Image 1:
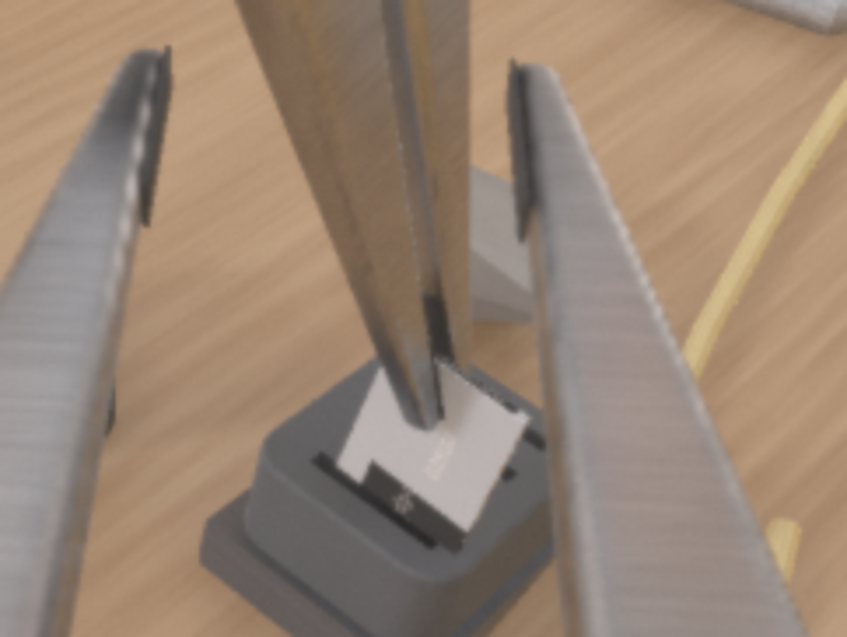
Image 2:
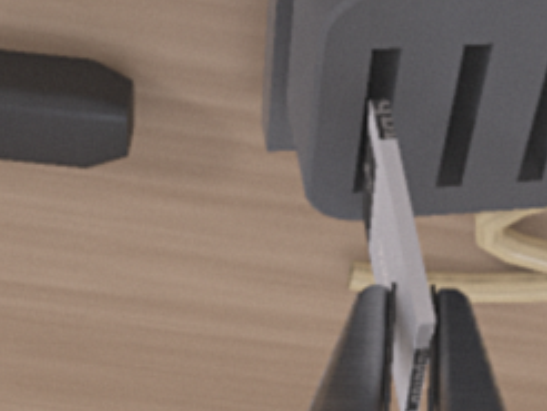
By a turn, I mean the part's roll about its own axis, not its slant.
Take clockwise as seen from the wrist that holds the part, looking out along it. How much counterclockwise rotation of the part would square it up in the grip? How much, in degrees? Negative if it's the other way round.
3
